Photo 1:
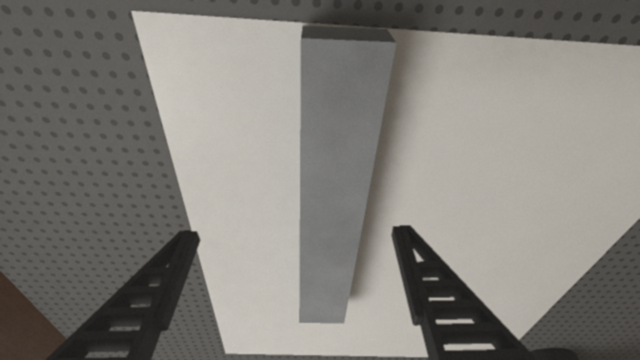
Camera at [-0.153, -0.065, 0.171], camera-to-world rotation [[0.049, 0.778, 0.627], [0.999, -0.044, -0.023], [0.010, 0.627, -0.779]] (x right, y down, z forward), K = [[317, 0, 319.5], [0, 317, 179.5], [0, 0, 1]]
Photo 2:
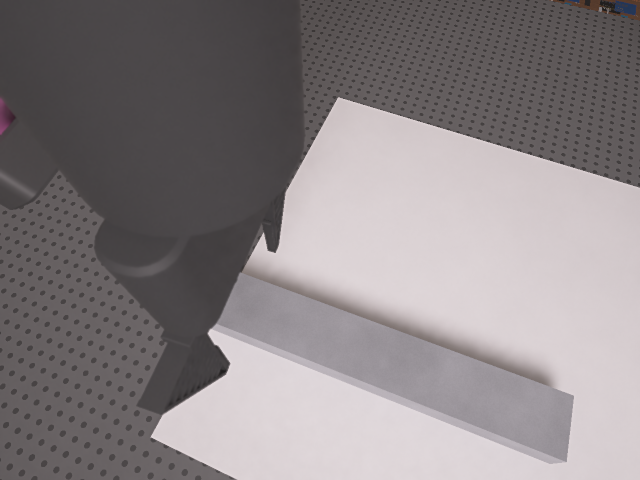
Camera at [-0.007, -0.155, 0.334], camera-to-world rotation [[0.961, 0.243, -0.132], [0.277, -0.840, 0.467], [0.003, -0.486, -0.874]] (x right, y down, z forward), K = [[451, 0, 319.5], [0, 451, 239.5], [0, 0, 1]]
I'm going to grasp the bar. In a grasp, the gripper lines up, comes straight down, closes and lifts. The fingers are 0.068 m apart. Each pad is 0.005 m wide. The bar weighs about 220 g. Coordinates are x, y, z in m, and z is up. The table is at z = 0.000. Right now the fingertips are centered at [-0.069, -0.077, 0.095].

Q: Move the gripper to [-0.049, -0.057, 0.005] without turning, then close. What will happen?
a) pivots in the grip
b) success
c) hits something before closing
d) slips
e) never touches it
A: b

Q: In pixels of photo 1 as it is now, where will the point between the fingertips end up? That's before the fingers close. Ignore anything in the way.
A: [338, 141]

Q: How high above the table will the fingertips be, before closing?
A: 0.005 m

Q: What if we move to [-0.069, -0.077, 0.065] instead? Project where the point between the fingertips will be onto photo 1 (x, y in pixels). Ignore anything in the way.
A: [298, 180]

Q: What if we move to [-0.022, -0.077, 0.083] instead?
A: [306, 278]
